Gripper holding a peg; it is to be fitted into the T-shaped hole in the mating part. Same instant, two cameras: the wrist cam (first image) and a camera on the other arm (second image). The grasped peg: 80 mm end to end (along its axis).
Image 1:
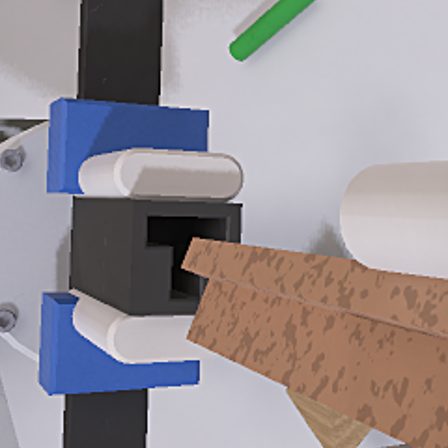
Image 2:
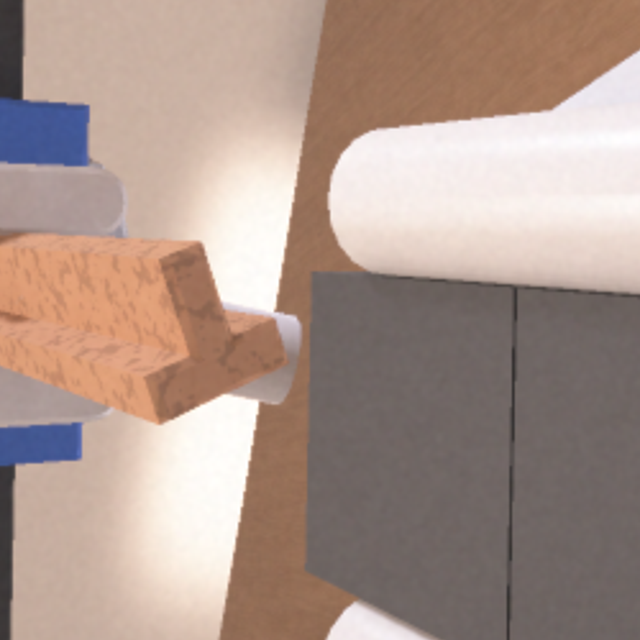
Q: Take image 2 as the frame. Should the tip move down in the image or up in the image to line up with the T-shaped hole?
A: down
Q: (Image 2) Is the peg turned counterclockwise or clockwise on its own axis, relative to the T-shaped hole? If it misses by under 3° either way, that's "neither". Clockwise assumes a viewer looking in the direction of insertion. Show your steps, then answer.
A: Across its tip, its midline runs from [186, 258] to [228, 387]
Matched to the T-shaped hole, that would run from [209, 253] to [206, 392]
So it's rolled about 21° clockwise
Final answer: clockwise
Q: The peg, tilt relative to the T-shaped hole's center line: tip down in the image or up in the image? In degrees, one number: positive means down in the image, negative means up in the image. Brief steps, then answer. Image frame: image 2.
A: Tip at [207, 323]
50 mm back along its center line: [23, 290]
If it were straight, that would be at [23, 290]
The difference has a component of 0.0 px down in the image
At about 8.4 px/mm, that's 0.0 / 8.4 = 0.0 mm
Its back end leans asin(0.0 / 50) = 0° that way
Final answer: 0
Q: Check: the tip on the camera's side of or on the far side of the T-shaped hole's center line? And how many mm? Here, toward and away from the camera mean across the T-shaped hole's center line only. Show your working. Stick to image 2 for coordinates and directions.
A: Image 2: tip at [207, 323], T-shaped hole at [428, 411]
Image 1: tip at [215, 298], T-shaped hole at [187, 257]
Let g be the gap along the axis, d the offset away from image 2's camera, and s the offset downward in image 2
s ≈ -3.0 mm
In image 2 it looks 19.5 mm out along the axis: 0.61 g - 0.79 d - 0.02 s = 19.5
In image 1 it looks 5.0 mm out along the axis: 0.31 g + 0.87 d - 0.38 s = 5.0
Solving: g = 25.7 mm, d = -4.7 mm
Final answer: camera's side, 4.7 mm
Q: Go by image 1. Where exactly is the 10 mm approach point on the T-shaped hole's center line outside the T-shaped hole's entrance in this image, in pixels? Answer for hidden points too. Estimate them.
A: [207, 261]
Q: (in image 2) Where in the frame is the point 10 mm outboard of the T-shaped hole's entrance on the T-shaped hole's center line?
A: [347, 392]
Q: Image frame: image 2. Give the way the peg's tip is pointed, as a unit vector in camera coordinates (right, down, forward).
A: [0.53, 0.01, -0.85]
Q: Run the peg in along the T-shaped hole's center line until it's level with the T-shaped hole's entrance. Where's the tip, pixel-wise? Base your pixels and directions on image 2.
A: [380, 354]
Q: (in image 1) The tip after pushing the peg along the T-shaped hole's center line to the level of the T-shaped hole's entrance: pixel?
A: [163, 281]
